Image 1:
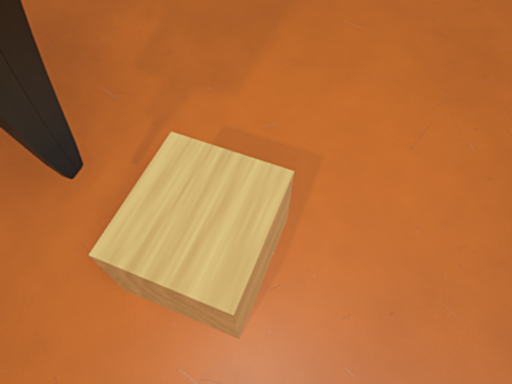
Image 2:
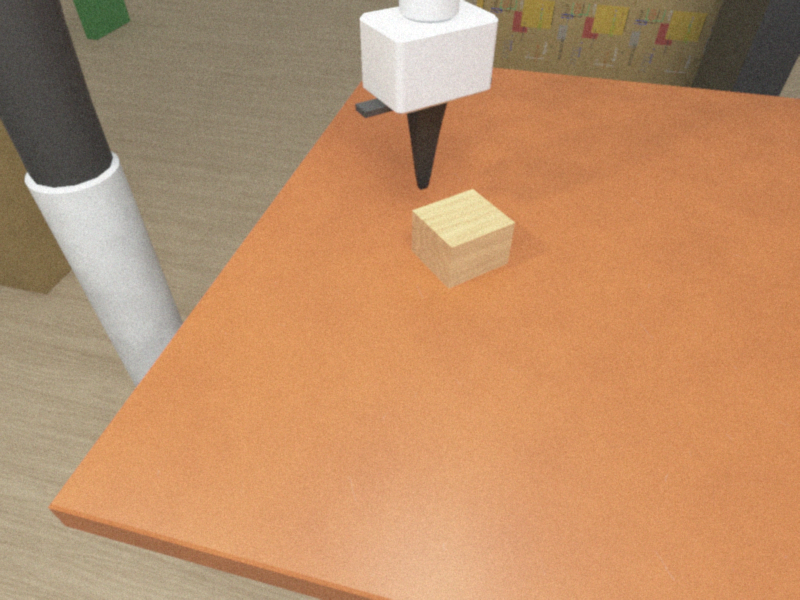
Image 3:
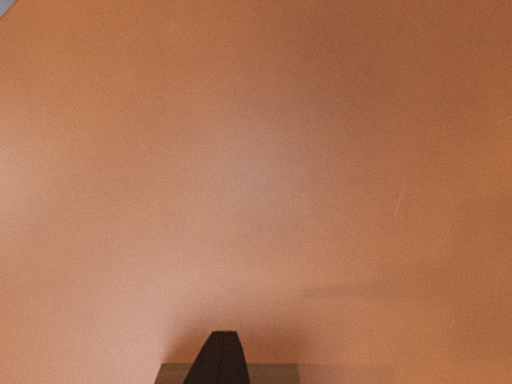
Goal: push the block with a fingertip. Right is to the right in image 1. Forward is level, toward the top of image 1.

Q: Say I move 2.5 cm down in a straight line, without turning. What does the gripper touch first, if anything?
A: Nothing
